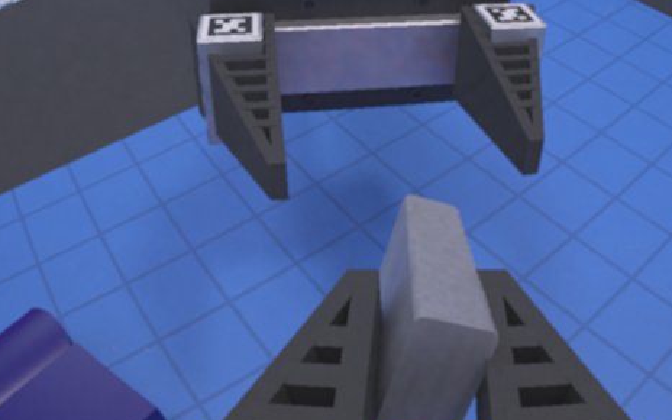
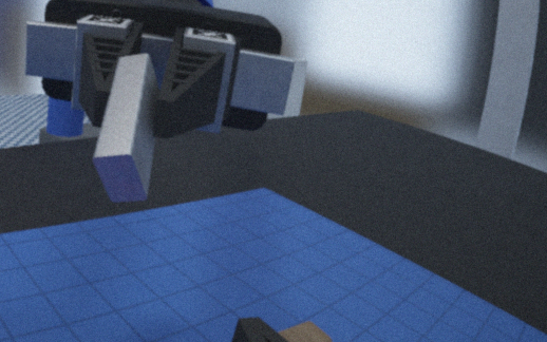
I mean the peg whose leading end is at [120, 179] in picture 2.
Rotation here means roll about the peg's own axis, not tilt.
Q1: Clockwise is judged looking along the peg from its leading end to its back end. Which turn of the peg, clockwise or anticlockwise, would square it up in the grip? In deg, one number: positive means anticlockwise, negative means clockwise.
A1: -18
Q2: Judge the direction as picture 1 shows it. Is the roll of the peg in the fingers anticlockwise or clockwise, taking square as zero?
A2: clockwise
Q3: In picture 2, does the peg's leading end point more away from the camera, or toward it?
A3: toward
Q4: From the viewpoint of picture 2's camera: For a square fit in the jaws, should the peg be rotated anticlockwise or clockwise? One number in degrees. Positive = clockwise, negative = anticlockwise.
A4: 18
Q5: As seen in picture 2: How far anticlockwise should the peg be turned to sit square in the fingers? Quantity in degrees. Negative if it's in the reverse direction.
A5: -18
